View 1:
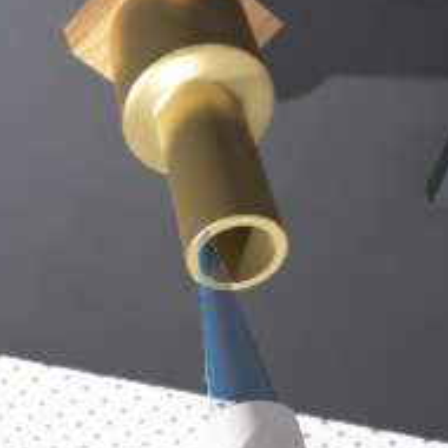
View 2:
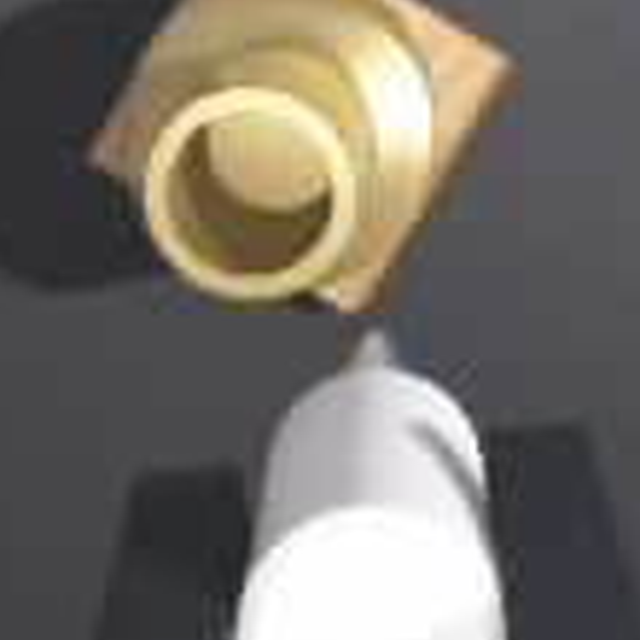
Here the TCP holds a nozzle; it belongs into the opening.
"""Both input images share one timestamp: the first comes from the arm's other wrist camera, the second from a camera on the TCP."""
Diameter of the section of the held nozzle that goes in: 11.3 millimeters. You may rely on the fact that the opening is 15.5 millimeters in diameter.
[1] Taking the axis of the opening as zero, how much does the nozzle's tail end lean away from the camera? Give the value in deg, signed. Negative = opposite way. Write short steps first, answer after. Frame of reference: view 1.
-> Leading end at (202, 232)
30 mm back along its center line: (231, 355)
If it were straight, that would be at (233, 355)
The difference has a component of 0.7 px closer to the camera
At about 4.02 px/mm, that's 0.7 / 4.02 = 0.2 mm
Its tail end leans asin(0.2 / 30) = 0° that way
Answer: 0
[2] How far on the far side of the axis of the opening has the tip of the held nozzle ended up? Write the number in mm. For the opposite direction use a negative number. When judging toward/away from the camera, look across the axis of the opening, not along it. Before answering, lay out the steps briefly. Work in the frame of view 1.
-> Leading end at (202, 232), opening at (237, 255)
Gap along the axis ≈ 8.5 mm
Pushed straight in, it lands at (195, 202)
Its miss has a component of 62.2 px closer to the camera
Scale that way ≈ 3.85 px/mm
Offset = 62.2 / 3.85 = 16.2 mm
Answer: -16.2
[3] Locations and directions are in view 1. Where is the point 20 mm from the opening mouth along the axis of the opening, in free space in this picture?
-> (257, 328)
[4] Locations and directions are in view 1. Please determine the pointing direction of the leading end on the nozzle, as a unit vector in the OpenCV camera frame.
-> [-0.04, -0.76, 0.65]
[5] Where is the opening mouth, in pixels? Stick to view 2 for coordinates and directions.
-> (250, 194)
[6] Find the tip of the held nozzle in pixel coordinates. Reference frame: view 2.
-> (376, 343)
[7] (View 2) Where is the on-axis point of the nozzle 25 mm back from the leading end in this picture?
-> (375, 406)
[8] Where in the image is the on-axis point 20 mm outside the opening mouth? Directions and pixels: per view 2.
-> (234, 226)
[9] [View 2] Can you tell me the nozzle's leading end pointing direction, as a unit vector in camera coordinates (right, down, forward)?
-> [-0.06, -0.18, 0.98]
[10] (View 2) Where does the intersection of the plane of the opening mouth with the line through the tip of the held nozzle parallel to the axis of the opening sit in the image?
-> (378, 325)
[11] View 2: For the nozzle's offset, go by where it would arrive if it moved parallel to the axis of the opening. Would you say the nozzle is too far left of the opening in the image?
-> No
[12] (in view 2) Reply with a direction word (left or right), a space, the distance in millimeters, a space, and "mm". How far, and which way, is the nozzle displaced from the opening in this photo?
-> right 11.6 mm
